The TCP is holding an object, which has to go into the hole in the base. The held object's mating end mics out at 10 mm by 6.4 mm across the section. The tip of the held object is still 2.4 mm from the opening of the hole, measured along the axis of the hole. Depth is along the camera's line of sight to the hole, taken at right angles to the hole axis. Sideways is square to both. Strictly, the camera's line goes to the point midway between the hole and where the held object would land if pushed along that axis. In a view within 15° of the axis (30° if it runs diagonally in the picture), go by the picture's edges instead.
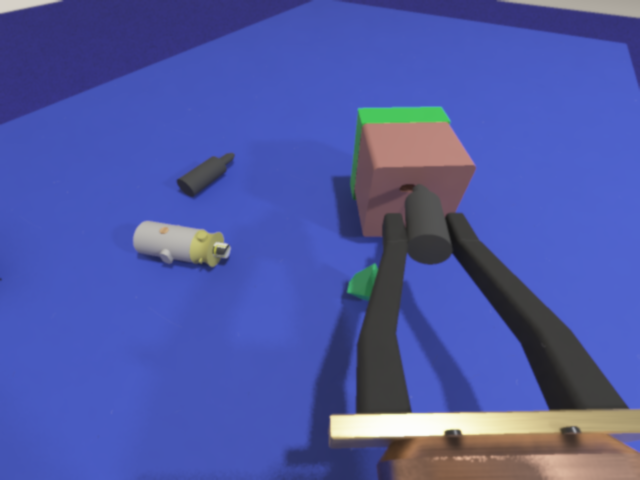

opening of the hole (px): (407, 188)
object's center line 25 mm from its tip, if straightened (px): (431, 215)
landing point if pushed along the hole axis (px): (418, 183)
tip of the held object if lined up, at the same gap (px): (408, 190)
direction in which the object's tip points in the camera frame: [0.19, -0.59, 0.79]

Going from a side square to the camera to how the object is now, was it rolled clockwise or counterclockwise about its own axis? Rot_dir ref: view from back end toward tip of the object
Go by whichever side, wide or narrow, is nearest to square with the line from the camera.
clockwise
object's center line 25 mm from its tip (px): (423, 208)

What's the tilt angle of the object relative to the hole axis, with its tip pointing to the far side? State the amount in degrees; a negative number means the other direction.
16

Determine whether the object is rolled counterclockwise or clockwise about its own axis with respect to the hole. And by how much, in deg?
12 degrees clockwise

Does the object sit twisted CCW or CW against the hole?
It sits twisted 12° CW.

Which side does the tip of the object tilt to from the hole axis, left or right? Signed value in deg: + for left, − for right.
-7

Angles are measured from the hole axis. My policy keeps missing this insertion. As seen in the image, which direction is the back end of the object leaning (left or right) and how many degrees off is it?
Left, 7 degrees
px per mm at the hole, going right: 1.7

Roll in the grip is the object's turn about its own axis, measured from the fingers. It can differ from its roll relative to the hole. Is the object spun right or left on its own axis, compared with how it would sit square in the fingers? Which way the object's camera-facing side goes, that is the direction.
right
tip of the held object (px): (420, 186)
